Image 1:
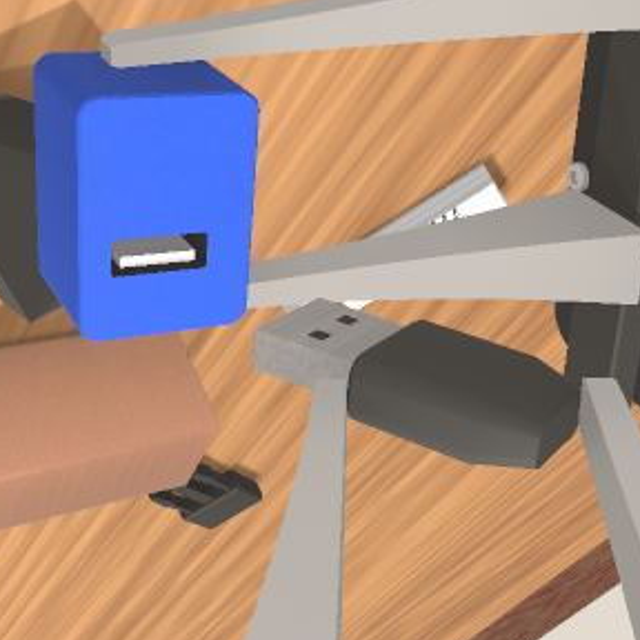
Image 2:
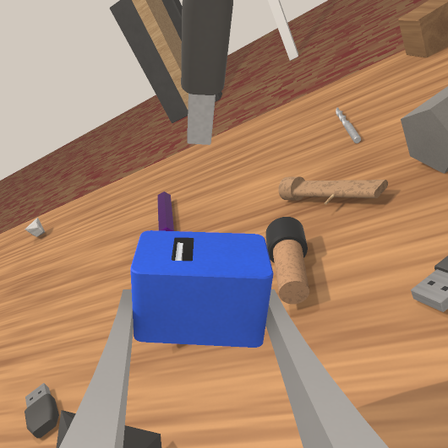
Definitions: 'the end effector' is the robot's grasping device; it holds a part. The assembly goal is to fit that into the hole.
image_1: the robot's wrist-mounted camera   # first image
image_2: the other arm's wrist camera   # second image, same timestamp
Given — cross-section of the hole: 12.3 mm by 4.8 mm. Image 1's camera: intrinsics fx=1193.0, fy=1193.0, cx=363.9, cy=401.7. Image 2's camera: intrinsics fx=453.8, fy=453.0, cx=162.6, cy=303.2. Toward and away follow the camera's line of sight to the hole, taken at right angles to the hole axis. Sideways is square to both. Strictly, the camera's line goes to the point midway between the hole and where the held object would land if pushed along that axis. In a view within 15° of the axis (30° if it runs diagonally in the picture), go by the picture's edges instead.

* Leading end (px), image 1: (285, 331)
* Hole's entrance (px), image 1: (160, 254)
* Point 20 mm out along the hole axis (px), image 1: (222, 324)
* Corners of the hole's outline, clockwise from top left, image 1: (111, 240), (207, 231), (206, 267), (111, 277)
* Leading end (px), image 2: (201, 122)
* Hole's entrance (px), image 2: (183, 248)
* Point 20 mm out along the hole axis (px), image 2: (185, 163)
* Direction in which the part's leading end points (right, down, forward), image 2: [0.02, 0.44, 0.90]
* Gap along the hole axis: 28.9 mm
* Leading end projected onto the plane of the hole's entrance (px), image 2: (195, 255)
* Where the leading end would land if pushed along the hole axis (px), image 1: (186, 229)
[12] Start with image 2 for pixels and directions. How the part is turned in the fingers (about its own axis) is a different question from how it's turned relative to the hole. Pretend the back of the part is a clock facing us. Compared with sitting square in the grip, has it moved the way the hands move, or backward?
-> It has moved the way the hands move, 13°.
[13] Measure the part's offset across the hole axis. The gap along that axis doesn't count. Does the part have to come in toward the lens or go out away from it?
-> out
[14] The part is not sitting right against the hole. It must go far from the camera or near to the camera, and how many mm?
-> Far from the camera, by 3.4 mm.
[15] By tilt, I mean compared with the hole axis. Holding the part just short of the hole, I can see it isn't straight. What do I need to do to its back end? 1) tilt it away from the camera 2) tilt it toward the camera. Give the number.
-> 1
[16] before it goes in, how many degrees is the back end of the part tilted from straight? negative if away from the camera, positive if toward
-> +31°
